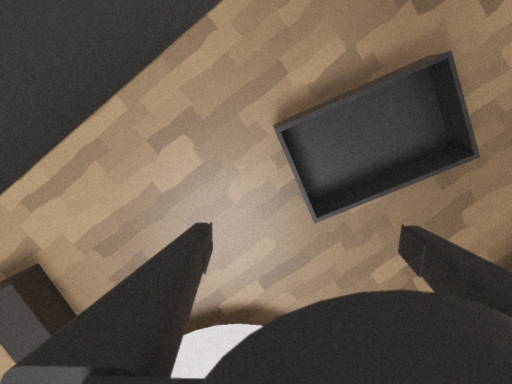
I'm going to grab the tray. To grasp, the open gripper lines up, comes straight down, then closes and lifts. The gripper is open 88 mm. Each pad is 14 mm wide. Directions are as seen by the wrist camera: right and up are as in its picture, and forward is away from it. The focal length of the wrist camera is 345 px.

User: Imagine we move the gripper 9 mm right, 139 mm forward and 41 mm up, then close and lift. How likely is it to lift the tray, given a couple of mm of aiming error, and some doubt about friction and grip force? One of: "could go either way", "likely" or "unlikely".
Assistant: could go either way

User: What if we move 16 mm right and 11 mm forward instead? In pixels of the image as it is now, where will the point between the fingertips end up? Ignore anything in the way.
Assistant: (334, 234)

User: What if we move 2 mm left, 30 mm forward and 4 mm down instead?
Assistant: (294, 237)

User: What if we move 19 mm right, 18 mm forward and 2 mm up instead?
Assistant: (337, 229)
